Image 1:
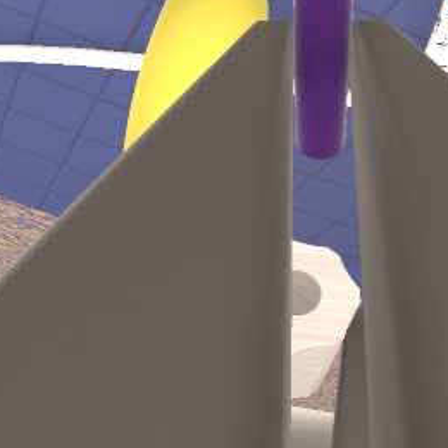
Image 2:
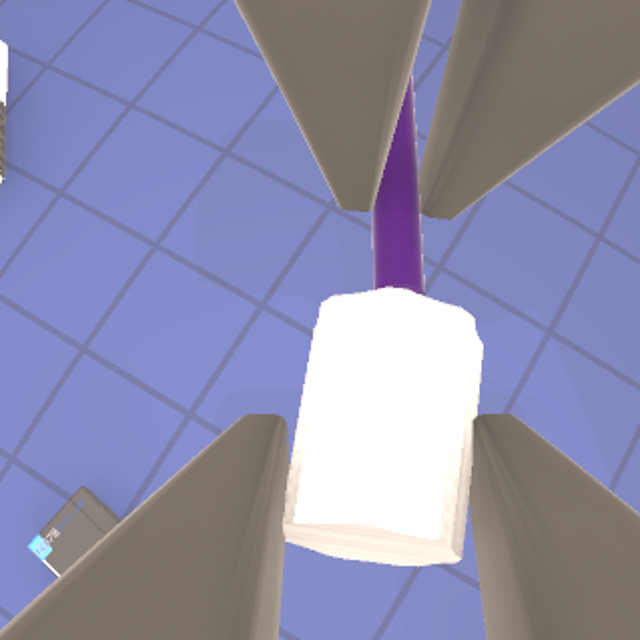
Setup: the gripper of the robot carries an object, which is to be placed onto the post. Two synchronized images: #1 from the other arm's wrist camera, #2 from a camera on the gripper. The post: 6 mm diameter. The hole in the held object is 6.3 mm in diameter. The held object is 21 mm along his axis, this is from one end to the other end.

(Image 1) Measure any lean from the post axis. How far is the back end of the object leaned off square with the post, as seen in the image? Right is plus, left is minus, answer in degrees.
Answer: -8°
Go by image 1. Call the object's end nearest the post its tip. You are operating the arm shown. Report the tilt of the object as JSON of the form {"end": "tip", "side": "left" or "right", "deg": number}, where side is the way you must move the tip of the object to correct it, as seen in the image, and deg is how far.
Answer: {"end": "tip", "side": "left", "deg": 8}
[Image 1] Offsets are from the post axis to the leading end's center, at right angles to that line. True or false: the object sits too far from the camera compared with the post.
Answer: False
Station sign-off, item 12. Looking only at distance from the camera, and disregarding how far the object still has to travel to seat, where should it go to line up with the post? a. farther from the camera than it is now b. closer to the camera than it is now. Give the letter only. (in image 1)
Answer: a
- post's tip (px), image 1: (320, 140)
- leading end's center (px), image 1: (295, 292)
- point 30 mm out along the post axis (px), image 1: (317, 264)
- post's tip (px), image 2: (399, 296)
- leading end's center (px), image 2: (398, 329)
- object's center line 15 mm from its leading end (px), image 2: (377, 482)
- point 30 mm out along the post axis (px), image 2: (404, 553)
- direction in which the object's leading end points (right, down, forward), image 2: [0.14, -0.94, 0.32]
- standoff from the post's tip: 12 mm
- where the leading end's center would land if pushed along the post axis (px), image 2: (395, 225)
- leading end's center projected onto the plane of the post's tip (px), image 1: (294, 242)
